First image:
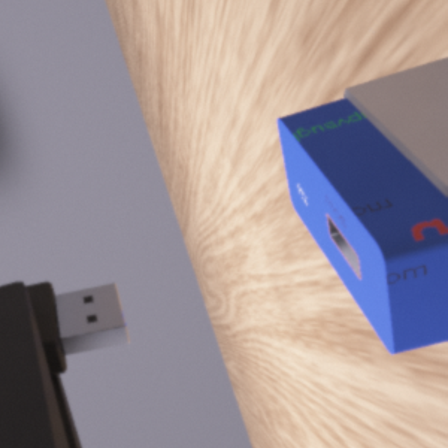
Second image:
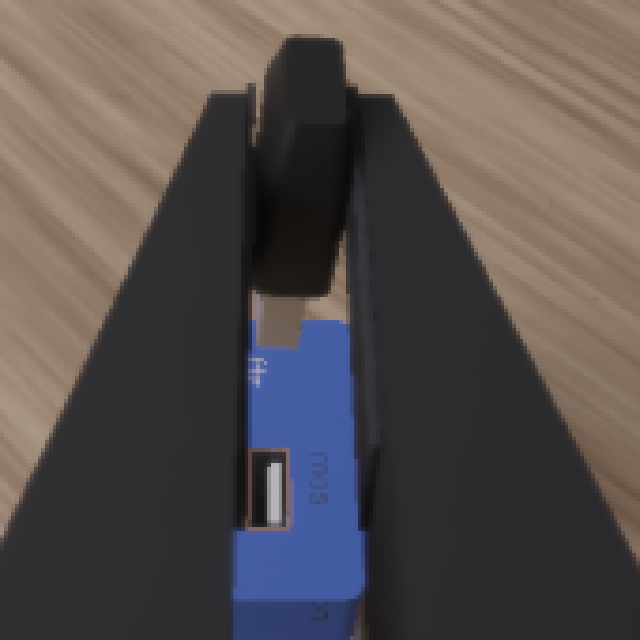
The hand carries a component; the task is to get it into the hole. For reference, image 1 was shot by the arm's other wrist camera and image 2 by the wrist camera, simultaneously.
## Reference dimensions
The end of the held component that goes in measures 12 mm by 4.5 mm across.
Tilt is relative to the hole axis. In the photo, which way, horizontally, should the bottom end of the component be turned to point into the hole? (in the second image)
Right
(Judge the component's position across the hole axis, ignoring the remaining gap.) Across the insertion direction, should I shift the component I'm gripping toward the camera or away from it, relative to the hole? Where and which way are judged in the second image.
I should shift it away from the camera.
